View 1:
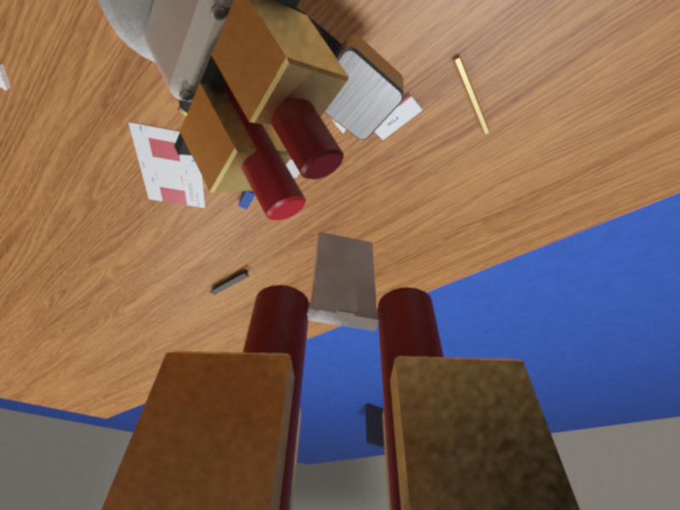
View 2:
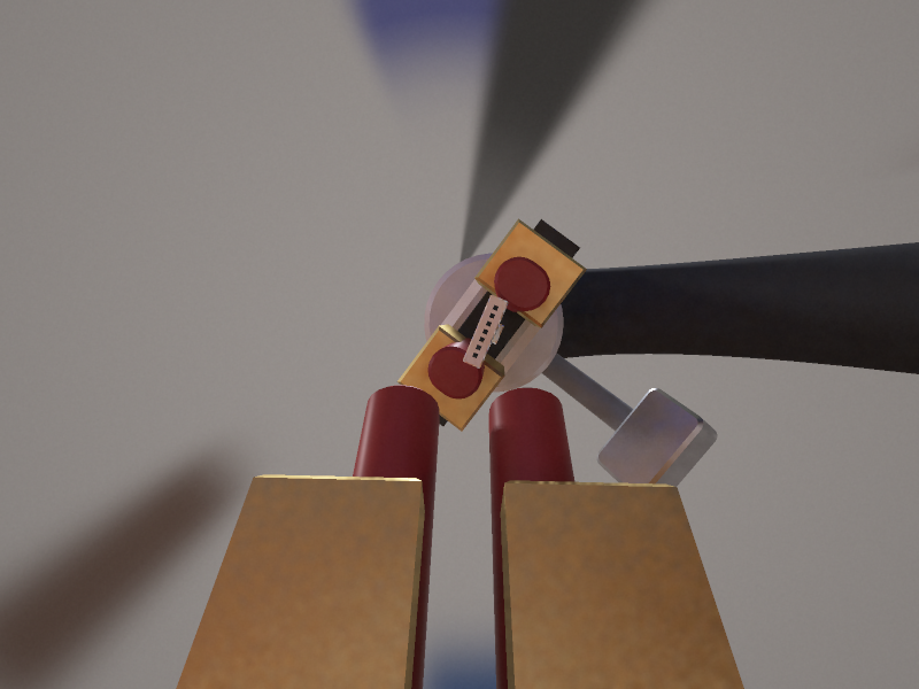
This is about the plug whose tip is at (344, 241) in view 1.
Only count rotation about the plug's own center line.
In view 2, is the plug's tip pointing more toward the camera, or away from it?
toward

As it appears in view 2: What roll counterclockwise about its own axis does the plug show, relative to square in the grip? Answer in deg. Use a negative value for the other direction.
+13.9

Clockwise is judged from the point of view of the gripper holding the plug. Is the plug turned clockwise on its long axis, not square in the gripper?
yes
